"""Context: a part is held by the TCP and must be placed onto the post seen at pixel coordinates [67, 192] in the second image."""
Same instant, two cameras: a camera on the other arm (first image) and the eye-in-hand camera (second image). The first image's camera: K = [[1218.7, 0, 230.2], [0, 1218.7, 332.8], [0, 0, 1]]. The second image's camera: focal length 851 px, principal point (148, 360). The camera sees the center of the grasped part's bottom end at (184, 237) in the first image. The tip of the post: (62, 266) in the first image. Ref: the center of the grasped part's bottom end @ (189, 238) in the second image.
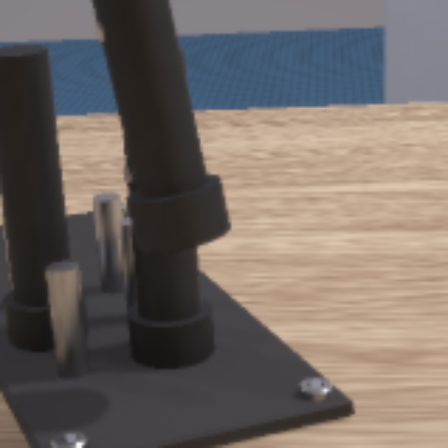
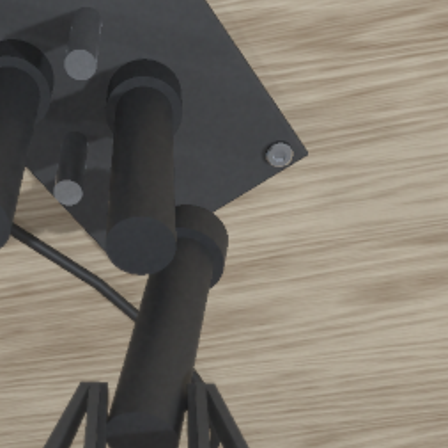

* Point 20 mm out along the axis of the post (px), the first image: (51, 168)
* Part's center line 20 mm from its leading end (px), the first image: (160, 132)
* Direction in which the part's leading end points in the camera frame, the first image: [0.20, 0.92, 0.33]
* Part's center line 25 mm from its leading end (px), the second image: (173, 305)
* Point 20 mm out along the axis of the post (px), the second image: (60, 243)
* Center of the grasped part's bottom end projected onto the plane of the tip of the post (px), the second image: (188, 215)
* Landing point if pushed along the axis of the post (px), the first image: (187, 283)

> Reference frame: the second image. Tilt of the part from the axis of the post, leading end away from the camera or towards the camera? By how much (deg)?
0°

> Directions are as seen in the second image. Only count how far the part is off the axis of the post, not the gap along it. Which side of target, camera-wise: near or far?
Far.

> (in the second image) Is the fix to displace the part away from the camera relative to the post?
No

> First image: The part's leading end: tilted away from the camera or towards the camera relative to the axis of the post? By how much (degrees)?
4° towards

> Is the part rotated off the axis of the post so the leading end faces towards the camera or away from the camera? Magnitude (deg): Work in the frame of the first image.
4° towards
